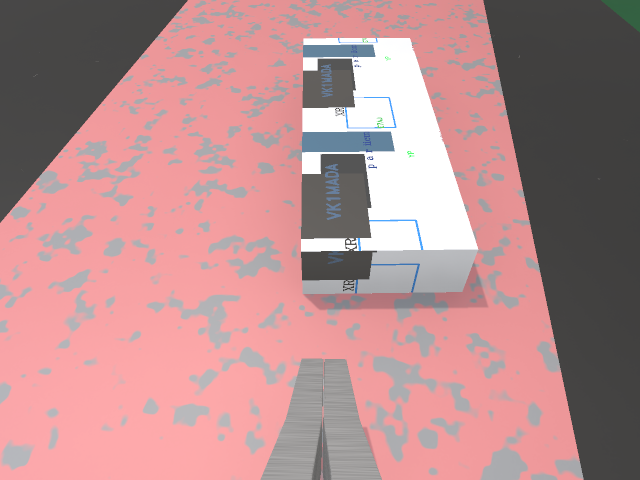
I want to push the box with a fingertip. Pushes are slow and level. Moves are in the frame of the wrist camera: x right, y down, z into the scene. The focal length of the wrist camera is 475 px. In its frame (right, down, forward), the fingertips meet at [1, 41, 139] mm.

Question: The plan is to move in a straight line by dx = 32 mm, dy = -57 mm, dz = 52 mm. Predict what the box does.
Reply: It slides, and turns counterclockwise by about 5° (seen from above).

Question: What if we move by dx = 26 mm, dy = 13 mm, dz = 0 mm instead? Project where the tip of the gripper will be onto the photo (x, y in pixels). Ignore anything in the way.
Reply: [412, 424]
